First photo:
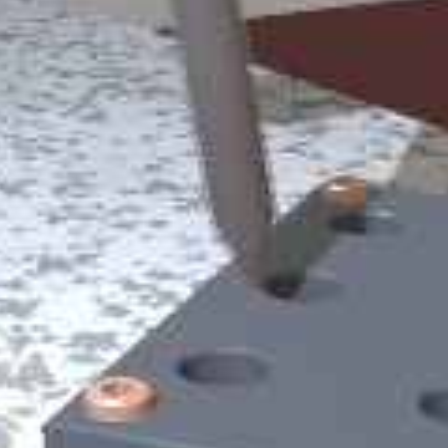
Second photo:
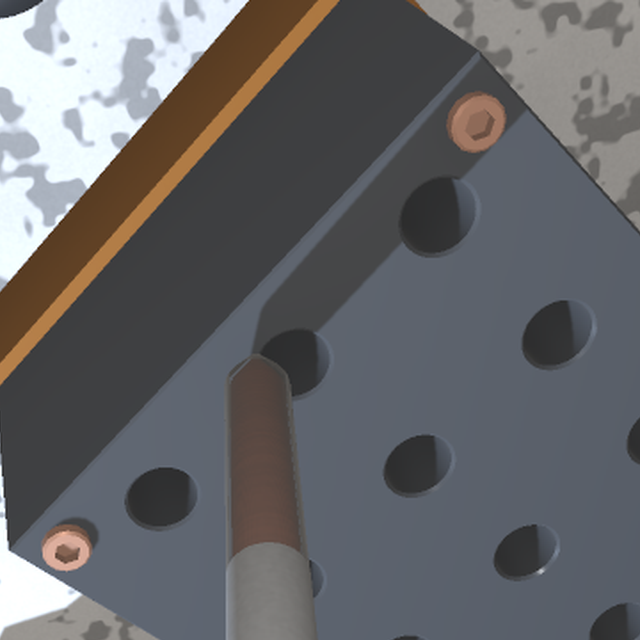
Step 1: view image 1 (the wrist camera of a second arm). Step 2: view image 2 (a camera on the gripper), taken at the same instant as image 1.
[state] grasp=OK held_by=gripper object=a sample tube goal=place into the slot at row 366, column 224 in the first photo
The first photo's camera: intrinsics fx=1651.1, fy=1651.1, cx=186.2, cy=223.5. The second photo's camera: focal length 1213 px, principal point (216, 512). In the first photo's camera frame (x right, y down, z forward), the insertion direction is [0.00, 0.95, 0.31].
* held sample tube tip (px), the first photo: (255, 280)
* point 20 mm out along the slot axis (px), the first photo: (225, 178)
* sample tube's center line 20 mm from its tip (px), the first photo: (225, 117)
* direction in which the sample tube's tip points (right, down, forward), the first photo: [0.18, 0.91, 0.36]
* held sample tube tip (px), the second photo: (255, 360)
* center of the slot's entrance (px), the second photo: (163, 499)
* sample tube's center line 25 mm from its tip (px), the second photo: (261, 465)
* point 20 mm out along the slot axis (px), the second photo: (188, 589)
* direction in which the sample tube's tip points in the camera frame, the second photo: [0.00, -0.56, 0.83]
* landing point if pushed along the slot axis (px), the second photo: (254, 357)
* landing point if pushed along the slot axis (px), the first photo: (255, 287)
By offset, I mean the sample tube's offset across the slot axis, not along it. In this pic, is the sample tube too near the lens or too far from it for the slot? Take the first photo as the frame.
Too far
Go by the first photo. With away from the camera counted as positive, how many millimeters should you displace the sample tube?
-23.3 mm
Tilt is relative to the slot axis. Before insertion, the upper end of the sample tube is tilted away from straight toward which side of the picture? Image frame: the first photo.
Left
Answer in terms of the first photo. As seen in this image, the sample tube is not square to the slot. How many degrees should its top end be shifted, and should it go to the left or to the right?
10 degrees, to the right
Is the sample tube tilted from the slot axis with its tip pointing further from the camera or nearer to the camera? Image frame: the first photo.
further
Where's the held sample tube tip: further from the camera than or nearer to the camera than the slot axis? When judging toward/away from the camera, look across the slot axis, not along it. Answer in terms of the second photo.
nearer
